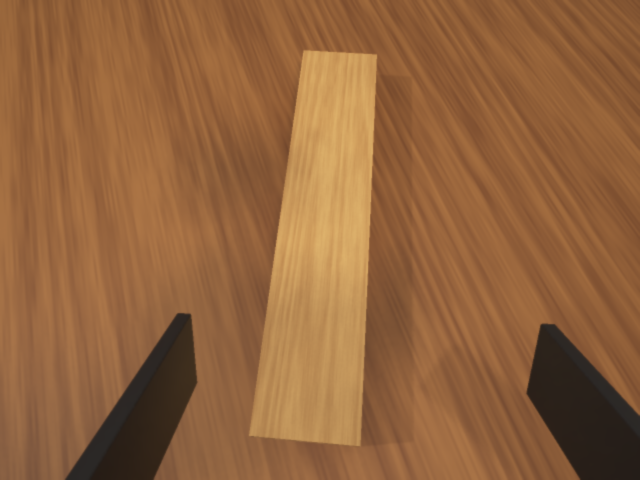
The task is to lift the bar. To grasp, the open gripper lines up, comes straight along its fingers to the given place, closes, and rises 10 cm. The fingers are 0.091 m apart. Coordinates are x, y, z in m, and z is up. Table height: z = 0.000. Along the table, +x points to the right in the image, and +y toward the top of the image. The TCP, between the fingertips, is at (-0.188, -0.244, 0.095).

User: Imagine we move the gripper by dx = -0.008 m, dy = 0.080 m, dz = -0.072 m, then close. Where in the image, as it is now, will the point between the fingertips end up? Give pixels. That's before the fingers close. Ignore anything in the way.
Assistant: (327, 218)

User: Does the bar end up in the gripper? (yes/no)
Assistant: yes

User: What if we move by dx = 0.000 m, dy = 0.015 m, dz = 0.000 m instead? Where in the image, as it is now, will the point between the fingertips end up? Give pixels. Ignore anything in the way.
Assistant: (360, 299)

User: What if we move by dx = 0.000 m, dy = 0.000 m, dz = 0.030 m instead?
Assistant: (373, 324)

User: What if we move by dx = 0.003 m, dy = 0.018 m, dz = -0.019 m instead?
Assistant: (364, 308)

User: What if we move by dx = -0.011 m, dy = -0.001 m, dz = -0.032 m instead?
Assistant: (323, 375)
